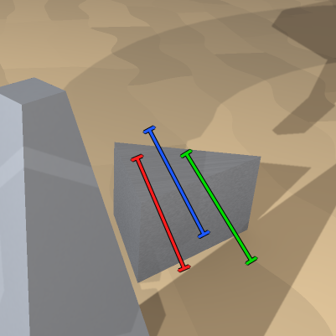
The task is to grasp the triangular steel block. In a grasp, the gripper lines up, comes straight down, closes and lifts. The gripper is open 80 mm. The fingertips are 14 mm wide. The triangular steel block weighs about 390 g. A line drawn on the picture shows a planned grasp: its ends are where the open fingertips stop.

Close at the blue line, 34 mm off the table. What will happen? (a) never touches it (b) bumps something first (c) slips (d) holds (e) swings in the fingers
d
